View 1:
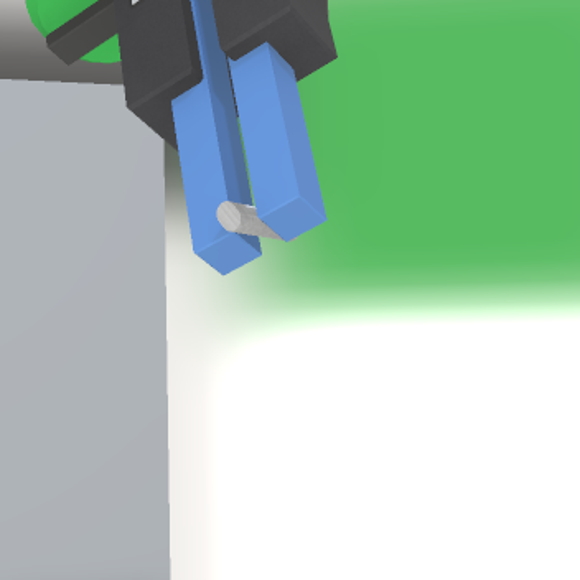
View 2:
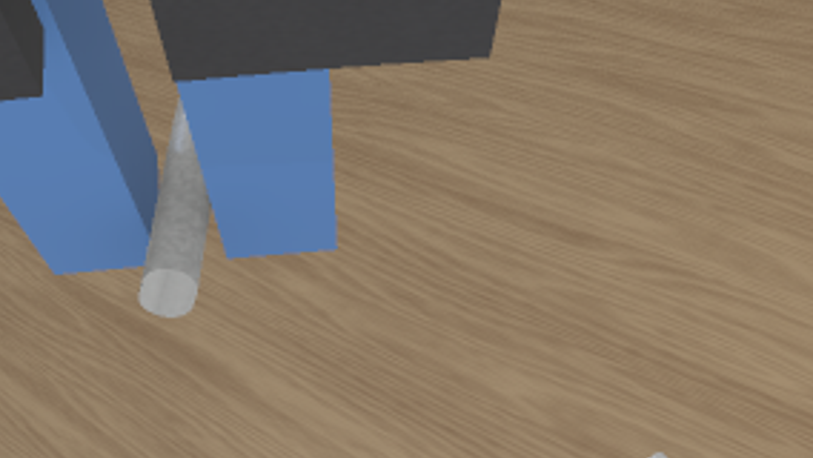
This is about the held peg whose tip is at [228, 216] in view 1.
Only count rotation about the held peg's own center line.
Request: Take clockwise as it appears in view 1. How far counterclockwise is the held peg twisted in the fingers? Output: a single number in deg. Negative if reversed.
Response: 18
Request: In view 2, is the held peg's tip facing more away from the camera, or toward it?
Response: Away
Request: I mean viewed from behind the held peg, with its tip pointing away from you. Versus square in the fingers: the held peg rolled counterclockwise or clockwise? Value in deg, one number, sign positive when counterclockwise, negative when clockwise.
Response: -18
